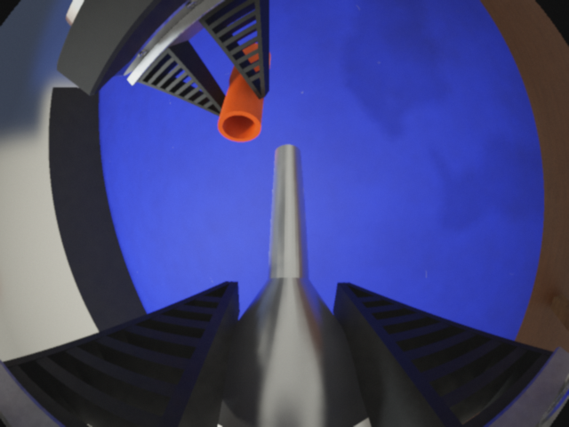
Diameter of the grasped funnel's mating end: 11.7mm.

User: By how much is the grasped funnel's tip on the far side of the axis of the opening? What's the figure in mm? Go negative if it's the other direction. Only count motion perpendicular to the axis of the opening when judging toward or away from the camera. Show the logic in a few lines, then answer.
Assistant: Tip at (287, 153), opening at (239, 127)
Gap along the axis ≈ 25.0 mm
Pushed straight in, it lands at (287, 110)
Its miss has a component of 21.4 px closer to the camera
Scale that way ≈ 1.6 px/mm
Offset = 21.4 / 1.6 = 13.4 mm
Answer: -13.4
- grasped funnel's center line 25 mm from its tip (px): (288, 217)
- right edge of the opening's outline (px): (256, 128)
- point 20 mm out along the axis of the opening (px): (233, 160)
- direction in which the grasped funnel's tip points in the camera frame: [0.01, -0.94, 0.35]
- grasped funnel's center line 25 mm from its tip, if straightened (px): (288, 217)
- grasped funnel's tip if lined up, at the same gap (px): (232, 169)
